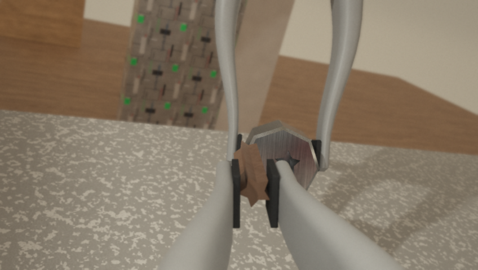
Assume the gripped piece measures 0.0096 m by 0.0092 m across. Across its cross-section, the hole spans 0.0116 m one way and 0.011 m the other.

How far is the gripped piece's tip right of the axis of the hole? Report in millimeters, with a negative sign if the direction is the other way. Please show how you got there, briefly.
Leading end at (246, 151), hole at (287, 163)
Gap along the axis ≈ 28.1 mm
Pushed straight in, it lands at (245, 138)
Its miss has a component of 41.8 px left
Scale that way ≈ 2.2 px/mm
Offset = 41.8 / 2.2 = 19.0 mm
Final answer: -19.0

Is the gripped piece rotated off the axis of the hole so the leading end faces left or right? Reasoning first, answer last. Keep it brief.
Leading end at (246, 151)
30 mm back along its center line: (252, 179)
If it were straight, that would be at (248, 171)
The difference has a component of 4.5 px right
At about 3.21 px/mm, that's 4.5 / 3.21 = 1.4 mm
Its rear end leans asin(1.4 / 30) = 3° that way, so its leading end points left
Final answer: left

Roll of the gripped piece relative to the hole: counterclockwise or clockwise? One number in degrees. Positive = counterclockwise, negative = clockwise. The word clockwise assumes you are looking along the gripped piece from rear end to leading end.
+28

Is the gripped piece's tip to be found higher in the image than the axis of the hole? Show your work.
Leading end at (246, 151), hole at (287, 163)
Gap along the axis ≈ 28.1 mm
Pushed straight in, it lands at (245, 138)
Its miss has a component of 24.5 px up in the image
Scale that way ≈ 2.15 px/mm
Offset = 24.5 / 2.15 = 11.4 mm
Final answer: yes

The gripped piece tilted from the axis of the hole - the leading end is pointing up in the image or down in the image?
up
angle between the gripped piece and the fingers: 0°
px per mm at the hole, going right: 2.2
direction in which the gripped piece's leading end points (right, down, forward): [-0.03, -0.24, 0.97]
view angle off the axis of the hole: 15°
